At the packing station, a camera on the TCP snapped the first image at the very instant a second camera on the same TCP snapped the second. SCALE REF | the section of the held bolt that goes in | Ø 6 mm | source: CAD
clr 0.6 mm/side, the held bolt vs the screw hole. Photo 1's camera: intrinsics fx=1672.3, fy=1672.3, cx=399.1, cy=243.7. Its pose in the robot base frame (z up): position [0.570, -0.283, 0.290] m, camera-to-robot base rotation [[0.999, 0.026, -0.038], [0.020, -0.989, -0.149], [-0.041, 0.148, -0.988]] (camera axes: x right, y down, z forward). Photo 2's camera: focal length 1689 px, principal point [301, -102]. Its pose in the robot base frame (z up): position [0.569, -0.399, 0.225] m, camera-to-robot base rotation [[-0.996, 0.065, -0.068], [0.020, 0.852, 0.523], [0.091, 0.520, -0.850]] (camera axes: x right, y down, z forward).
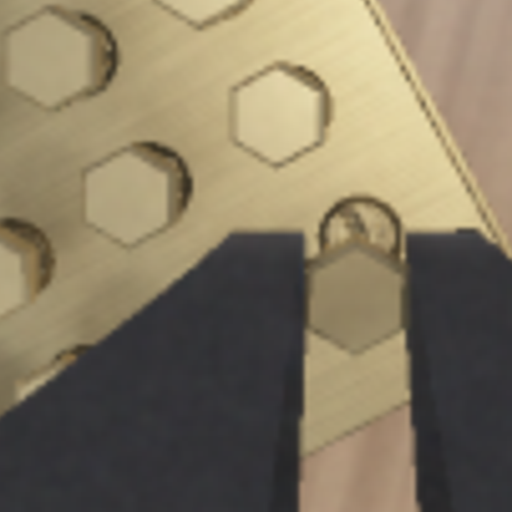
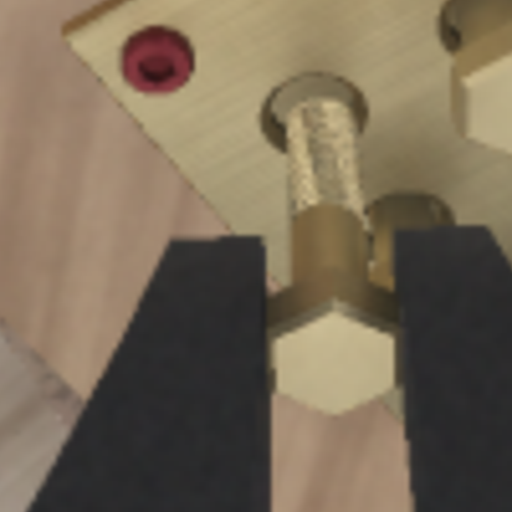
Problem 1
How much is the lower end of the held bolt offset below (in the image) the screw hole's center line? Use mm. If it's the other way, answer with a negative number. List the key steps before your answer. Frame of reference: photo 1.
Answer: Tip at [354, 233], screw hole at [360, 237]
Gap along the axis ≈ 0.4 mm
Pushed straight in, it lands at [354, 232]
Its miss has a component of 5.0 px toward the top of the picture
Scale that way ≈ 9.28 px/mm
Offset = 5.0 / 9.28 = 0.5 mm
Final answer: -0.5
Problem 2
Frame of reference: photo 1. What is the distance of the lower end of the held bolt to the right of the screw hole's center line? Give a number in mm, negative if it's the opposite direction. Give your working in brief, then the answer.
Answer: Tip at [354, 233], screw hole at [360, 237]
Gap along the axis ≈ 0.4 mm
Pushed straight in, it lands at [354, 232]
Its miss has a component of 6.0 px to the left
Scale that way ≈ 9.36 px/mm
Offset = 6.0 / 9.36 = 0.6 mm
Final answer: -0.6
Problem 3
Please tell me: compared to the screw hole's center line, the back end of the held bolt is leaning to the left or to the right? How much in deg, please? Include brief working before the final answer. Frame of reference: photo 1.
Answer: Tip at [354, 233]
20 mm back along its center line: [355, 278]
If it were straight, that would be at [340, 263]
The difference has a component of 15.0 px to the right
At about 10.54 px/mm, that's 15.0 / 10.54 = 1.4 mm
Its back end leans asin(1.4 / 20) = 4° that way, so its tip points to the left
Final answer: 4 deg right
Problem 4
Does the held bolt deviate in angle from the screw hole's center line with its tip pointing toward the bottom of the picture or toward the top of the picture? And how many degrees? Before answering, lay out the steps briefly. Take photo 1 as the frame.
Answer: Tip at [354, 233]
20 mm back along its center line: [355, 278]
If it were straight, that would be at [340, 263]
The difference has a component of 14.7 px toward the bottom of the picture
At about 10.42 px/mm, that's 14.7 / 10.42 = 1.4 mm
Its back end leans asin(1.4 / 20) = 4° that way, so its tip points toward the top of the picture
Final answer: 4 deg up
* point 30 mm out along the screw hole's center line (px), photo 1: [339, 286]
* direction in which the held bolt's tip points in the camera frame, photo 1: [-0.03, -0.22, 0.98]
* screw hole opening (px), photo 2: [314, 116]
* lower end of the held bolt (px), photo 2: [322, 124]
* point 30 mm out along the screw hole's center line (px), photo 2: [356, 390]
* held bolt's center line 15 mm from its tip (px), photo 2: [327, 238]
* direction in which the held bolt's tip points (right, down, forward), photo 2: [-0.02, -0.46, 0.89]
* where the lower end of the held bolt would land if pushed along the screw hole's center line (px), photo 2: [321, 121]
